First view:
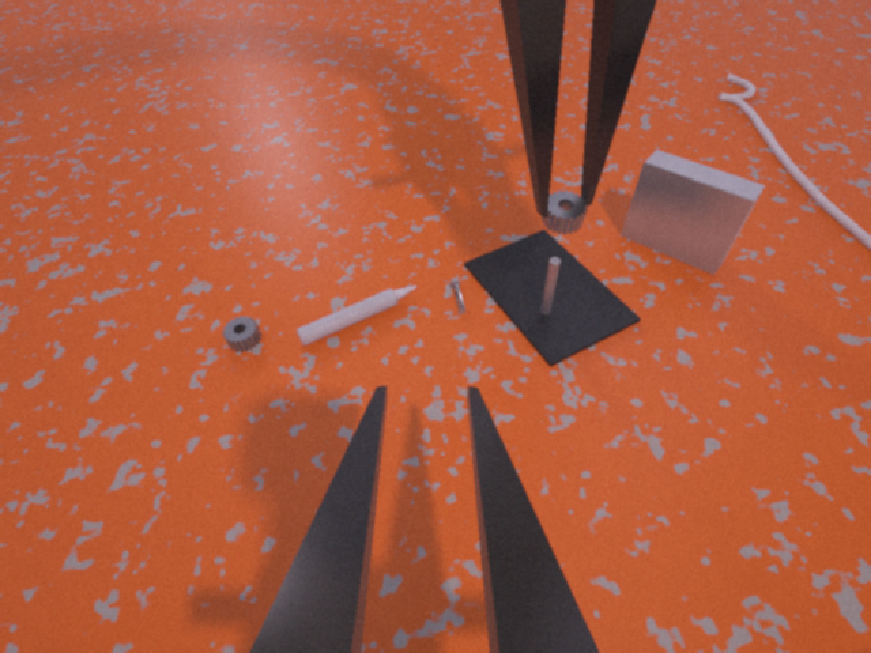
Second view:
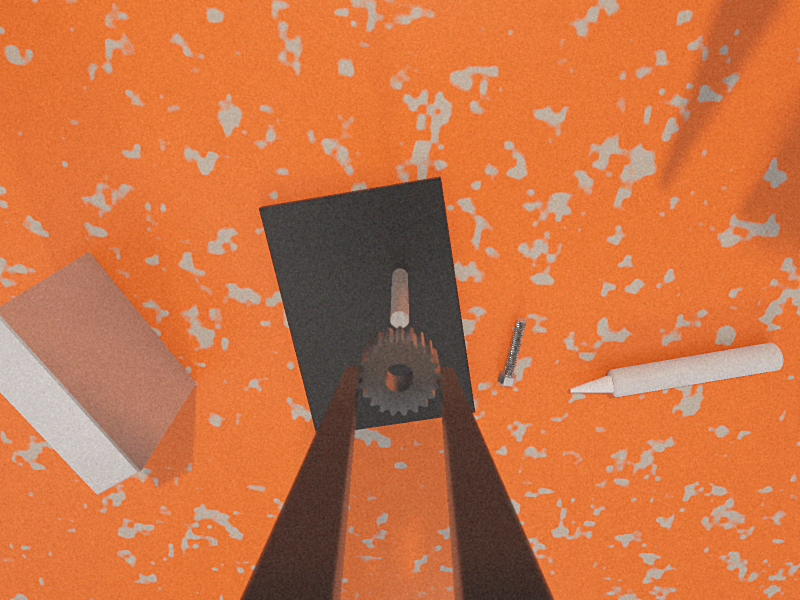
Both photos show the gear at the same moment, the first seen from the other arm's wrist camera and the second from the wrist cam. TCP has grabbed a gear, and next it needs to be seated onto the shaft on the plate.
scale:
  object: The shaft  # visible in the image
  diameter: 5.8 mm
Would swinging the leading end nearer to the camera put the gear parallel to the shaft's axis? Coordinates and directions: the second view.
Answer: Yes
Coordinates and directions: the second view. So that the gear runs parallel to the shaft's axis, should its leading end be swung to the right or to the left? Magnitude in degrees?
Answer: 0°
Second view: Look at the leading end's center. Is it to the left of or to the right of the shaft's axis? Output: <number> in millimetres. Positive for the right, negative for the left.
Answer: 0.0
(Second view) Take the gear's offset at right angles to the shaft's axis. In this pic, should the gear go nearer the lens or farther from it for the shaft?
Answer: Nearer
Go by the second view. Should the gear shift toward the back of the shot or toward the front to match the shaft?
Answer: Toward the front
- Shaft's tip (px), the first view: (555, 260)
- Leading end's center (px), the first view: (561, 220)
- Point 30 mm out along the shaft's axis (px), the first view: (563, 216)
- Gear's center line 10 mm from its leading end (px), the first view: (565, 205)
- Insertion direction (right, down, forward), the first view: [0.05, 0.63, 0.78]
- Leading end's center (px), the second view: (399, 362)
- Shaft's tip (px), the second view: (399, 320)
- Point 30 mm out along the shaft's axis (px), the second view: (399, 365)
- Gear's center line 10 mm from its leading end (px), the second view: (399, 377)
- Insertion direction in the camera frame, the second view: [0.00, -0.35, 0.94]
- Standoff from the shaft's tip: 26.9 mm
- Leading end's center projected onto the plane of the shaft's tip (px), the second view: (399, 323)
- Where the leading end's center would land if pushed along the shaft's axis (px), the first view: (554, 259)
